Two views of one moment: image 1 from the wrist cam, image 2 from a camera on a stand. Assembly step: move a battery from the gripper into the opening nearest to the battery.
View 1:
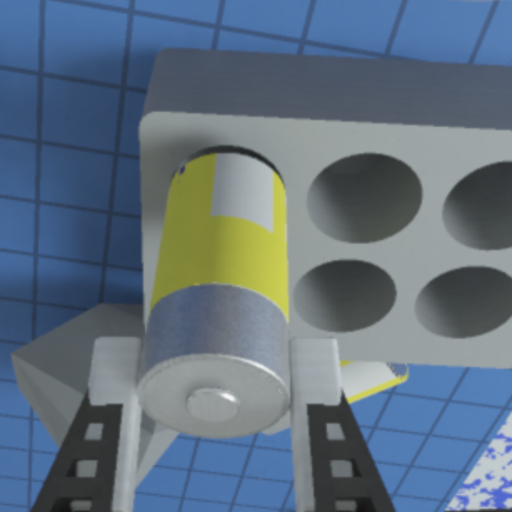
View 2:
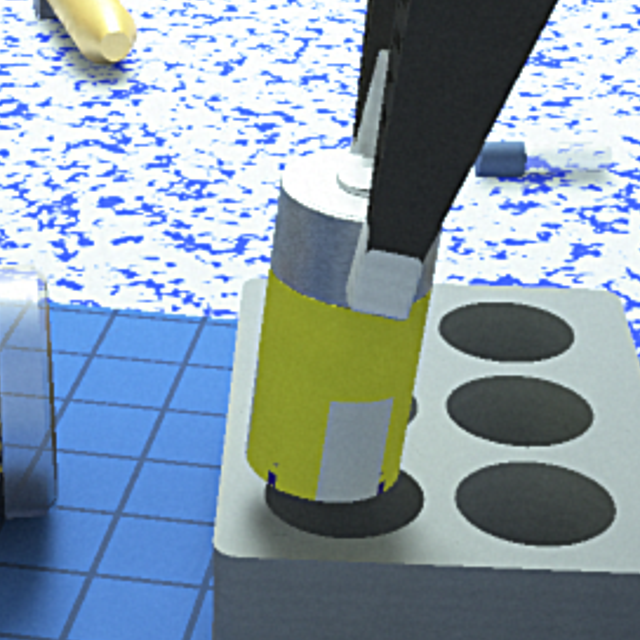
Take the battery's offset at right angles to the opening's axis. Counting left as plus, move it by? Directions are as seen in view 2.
-4.0 mm
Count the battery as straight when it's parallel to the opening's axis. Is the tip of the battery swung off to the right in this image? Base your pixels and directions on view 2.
No.
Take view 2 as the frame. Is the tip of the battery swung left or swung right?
It's swung left.
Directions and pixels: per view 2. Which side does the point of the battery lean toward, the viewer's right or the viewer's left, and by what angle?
The viewer's left, 5°
